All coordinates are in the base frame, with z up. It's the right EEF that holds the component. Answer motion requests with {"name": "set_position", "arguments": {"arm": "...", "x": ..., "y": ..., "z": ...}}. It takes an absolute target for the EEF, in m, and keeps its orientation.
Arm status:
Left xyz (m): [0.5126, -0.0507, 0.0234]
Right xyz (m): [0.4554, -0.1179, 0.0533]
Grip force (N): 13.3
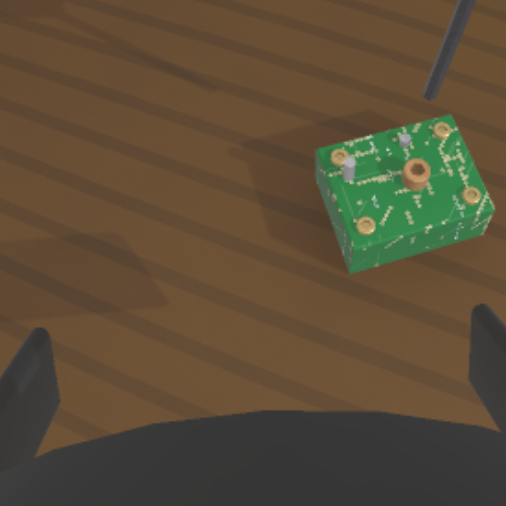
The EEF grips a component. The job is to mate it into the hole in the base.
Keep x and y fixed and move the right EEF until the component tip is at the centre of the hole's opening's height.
{"name": "set_position", "arguments": {"arm": "right", "x": 0.4554, "y": -0.1179, "z": 0.0304}}
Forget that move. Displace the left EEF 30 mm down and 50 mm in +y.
{"name": "set_position", "arguments": {"arm": "left", "x": 0.5126, "y": -0.0007, "z": -0.0066}}
